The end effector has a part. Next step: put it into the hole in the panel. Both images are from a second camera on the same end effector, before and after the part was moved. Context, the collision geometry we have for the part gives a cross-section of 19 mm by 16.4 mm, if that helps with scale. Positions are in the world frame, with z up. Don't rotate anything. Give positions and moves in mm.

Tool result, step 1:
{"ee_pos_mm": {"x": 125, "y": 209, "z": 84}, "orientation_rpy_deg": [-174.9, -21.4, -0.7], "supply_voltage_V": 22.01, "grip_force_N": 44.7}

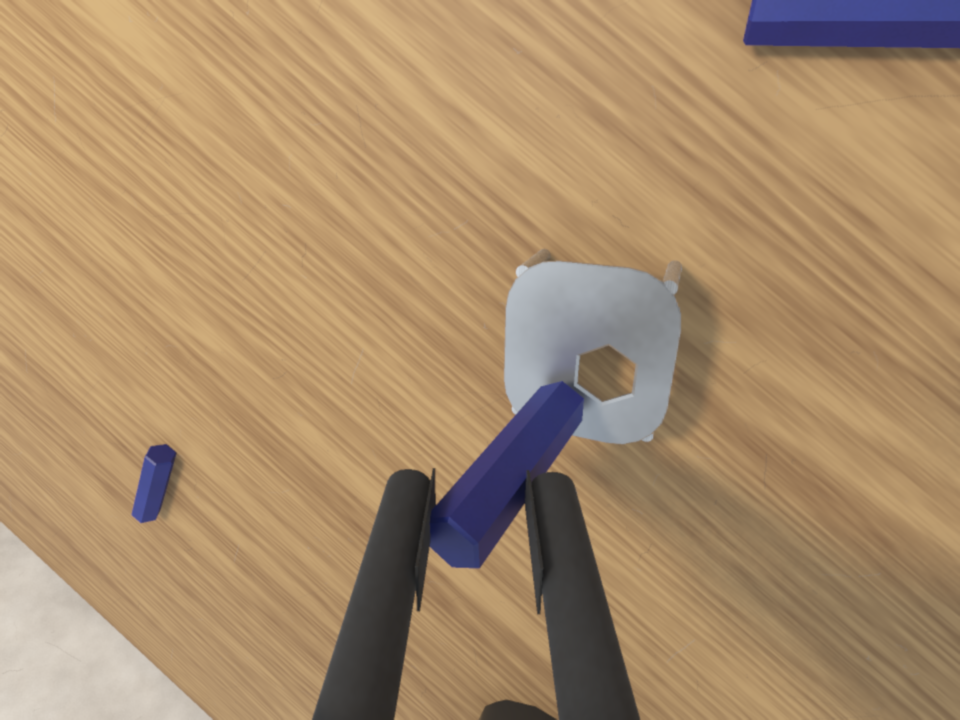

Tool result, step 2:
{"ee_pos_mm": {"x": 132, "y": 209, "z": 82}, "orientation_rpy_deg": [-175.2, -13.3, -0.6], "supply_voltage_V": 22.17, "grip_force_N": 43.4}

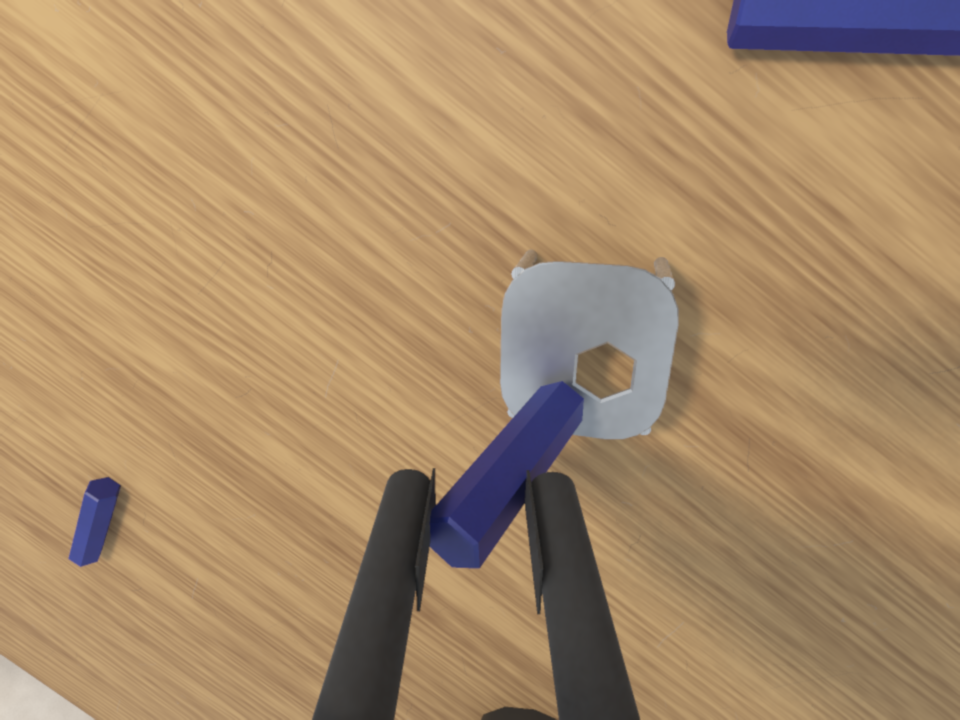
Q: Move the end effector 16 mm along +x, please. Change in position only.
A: {"x": 16, "y": 0, "z": 0}
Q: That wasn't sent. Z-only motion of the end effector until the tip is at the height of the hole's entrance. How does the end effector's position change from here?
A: {"x": 0, "y": 0, "z": -4}
